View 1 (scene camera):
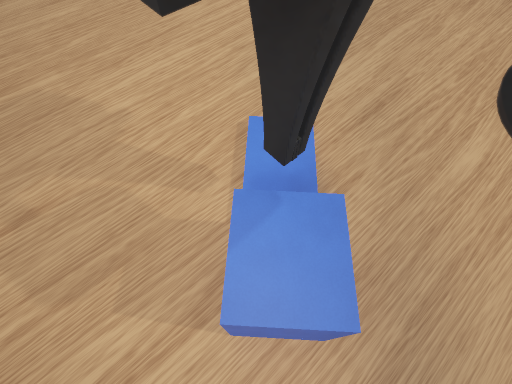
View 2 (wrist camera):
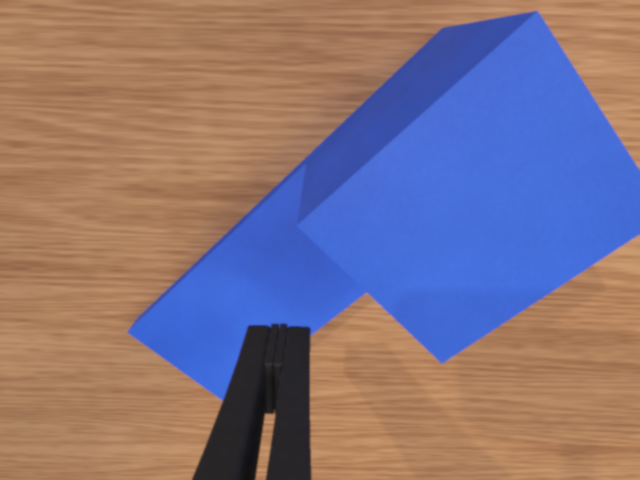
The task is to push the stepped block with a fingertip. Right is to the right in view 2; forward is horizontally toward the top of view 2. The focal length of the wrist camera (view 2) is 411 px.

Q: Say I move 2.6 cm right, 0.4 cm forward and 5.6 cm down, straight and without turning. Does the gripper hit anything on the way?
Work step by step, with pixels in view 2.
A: Path of the gripper's tip: (279, 346) to (356, 248)
Height above the table: 4.9 cm to -0.6 cm
After 4.6 cm, a finger hits the stepped block at (347, 250).
Answer: Yes.

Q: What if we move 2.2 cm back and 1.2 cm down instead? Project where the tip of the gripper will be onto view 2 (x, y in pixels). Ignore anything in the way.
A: (285, 375)

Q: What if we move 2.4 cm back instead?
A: (283, 407)

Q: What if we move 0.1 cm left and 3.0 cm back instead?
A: (280, 422)

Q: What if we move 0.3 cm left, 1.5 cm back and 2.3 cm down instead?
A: (279, 338)
